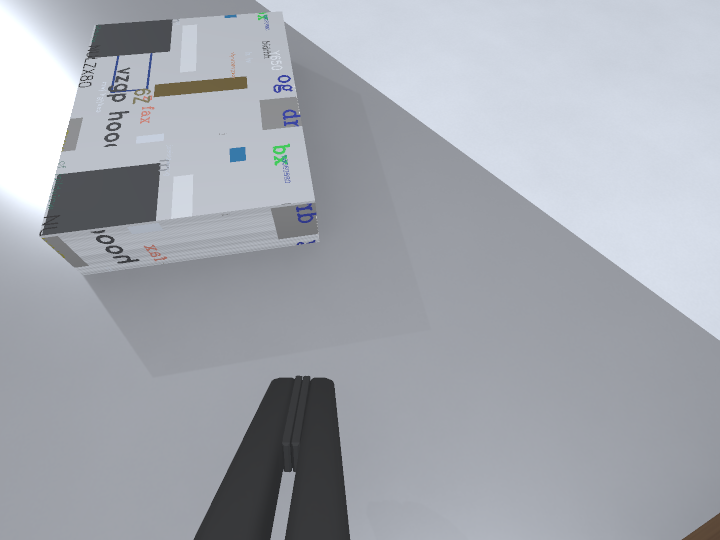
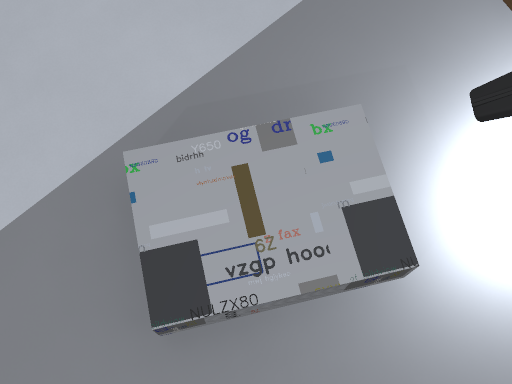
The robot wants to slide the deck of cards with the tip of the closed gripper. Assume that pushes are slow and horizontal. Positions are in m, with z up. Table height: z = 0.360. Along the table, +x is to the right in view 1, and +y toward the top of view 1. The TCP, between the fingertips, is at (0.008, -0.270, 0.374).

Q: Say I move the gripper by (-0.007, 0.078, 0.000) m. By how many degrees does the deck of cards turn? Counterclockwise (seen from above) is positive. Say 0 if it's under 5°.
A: 19
